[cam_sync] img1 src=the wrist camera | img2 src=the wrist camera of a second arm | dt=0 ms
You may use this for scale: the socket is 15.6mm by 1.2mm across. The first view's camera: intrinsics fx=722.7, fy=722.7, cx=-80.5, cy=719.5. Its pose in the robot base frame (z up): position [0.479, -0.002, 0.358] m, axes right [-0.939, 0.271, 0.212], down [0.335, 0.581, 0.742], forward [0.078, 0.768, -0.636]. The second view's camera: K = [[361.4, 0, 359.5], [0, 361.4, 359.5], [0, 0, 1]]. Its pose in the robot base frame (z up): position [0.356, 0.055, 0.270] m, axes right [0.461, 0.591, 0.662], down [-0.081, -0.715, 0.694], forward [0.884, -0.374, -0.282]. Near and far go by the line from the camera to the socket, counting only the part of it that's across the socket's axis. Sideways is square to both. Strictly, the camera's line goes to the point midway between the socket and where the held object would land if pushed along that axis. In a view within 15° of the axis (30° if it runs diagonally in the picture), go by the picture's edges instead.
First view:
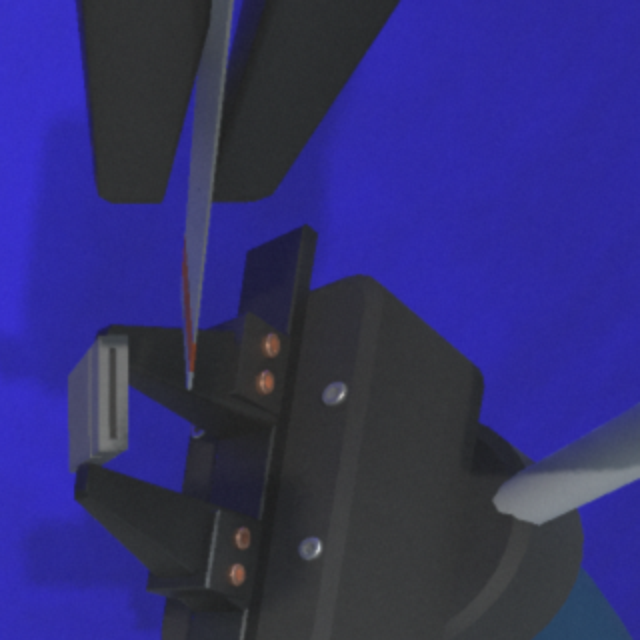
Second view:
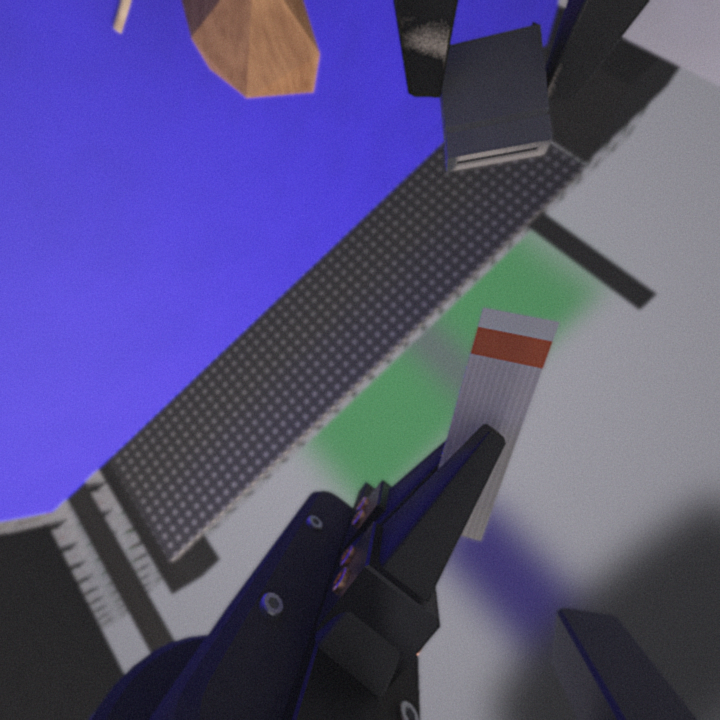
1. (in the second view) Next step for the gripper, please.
Tilt the held strip's tail end 21° right and 15° toward the camera, pivoting on its tip. Move the held strip 0.16 cm left. Then slide it straight in.

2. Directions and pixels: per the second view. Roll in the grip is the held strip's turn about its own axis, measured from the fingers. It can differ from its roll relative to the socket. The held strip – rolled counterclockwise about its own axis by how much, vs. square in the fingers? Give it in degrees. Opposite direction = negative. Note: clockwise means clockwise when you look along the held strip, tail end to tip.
+1
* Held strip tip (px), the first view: (185, 339)
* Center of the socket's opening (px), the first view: (113, 393)
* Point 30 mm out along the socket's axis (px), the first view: (178, 332)
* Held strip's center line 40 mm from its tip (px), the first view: (212, 41)
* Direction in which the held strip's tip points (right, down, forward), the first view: [0.29, 0.13, 0.95]
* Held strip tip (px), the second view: (520, 314)
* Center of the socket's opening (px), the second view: (496, 156)
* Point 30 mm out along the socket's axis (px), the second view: (510, 303)
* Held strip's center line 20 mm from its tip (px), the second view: (492, 403)
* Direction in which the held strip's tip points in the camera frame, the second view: [0.16, -0.93, -0.34]
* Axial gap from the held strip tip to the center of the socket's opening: 3.25 cm
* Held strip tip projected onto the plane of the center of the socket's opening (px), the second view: (505, 154)
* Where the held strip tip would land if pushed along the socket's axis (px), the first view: (113, 403)
